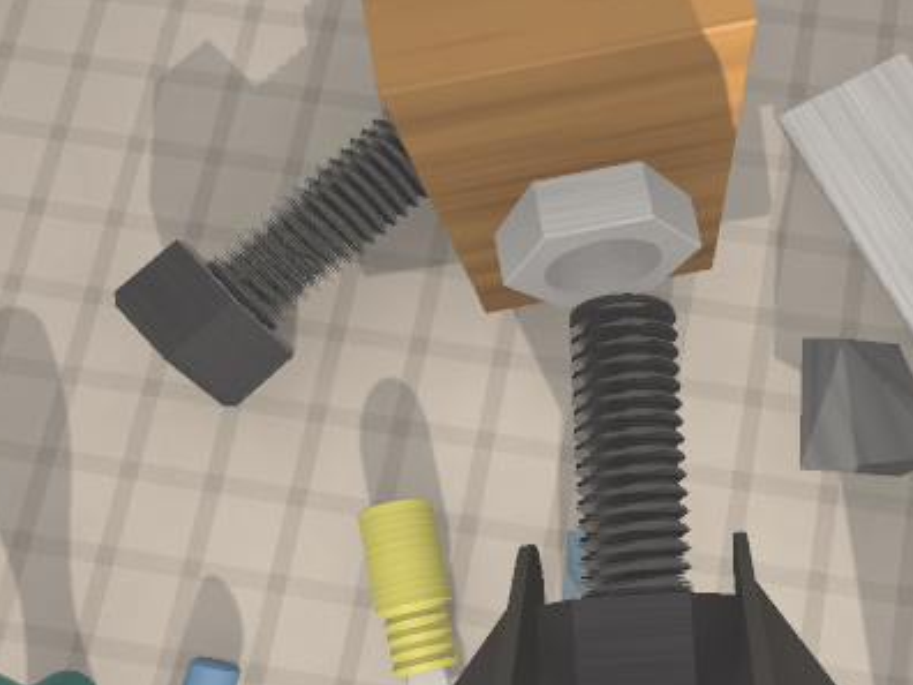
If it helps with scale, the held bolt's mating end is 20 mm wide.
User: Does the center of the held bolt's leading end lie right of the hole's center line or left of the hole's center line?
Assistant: Right
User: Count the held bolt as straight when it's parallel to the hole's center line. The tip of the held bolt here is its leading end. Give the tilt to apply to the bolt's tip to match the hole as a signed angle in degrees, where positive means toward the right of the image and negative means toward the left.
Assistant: -9°
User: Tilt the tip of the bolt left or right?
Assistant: Left
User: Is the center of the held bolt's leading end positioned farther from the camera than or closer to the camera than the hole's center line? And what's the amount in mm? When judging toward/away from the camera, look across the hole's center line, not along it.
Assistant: 3.5 mm farther
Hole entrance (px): x=603, y=267
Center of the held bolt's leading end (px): x=622, y=312
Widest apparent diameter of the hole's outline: 120 px
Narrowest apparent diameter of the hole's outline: 49 px
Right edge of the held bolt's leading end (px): x=671, y=309
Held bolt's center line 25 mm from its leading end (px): x=629, y=447
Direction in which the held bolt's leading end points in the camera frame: [-0.05, -0.98, 0.19]
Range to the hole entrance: 16.5 cm
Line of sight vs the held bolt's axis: 69 deg
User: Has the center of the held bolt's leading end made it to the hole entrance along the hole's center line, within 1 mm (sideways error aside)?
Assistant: No
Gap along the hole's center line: 7.8 mm
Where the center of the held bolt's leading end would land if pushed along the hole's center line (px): x=613, y=273
